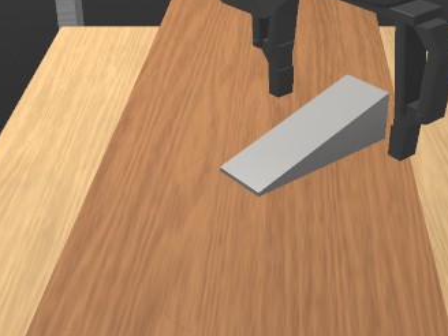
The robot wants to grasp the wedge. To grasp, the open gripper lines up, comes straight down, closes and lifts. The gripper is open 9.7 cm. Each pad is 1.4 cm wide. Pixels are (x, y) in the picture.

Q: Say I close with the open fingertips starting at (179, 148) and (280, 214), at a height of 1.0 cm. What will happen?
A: The fingers miss it, and close on air.
